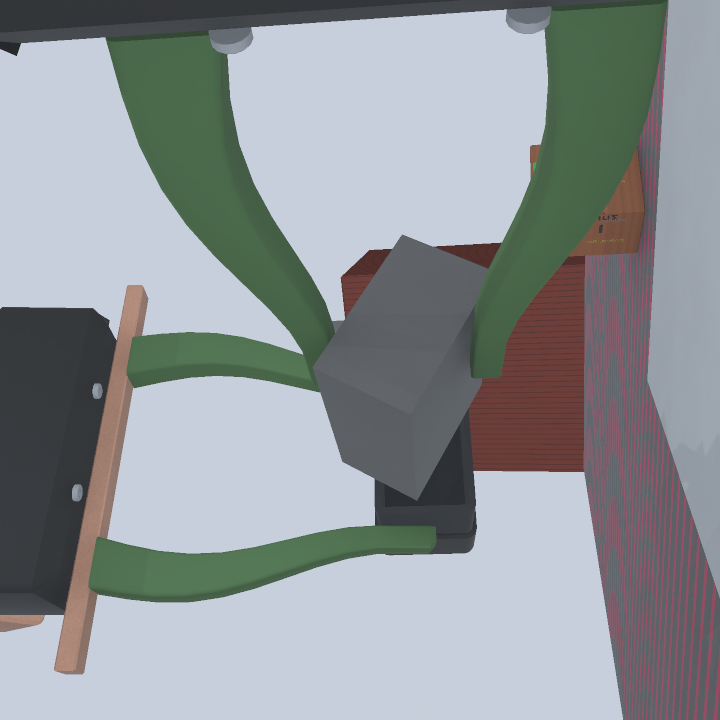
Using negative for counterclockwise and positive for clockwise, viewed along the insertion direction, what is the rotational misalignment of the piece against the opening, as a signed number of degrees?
+30°
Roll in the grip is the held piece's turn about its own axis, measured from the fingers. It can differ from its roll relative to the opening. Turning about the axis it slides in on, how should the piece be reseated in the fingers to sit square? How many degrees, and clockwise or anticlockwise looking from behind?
30 degrees anticlockwise
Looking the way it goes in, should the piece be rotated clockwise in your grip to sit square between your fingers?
No
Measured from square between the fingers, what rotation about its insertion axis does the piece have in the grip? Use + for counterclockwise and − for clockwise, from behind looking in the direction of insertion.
-30°
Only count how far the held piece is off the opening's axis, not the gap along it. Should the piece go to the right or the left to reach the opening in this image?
The right
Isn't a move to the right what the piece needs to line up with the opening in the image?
Yes
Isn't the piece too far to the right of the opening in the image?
No
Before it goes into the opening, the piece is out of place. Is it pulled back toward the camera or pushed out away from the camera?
Pushed out
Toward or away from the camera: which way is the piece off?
Away from the camera
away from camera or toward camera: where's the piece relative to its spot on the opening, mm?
away from camera, 0.8 mm
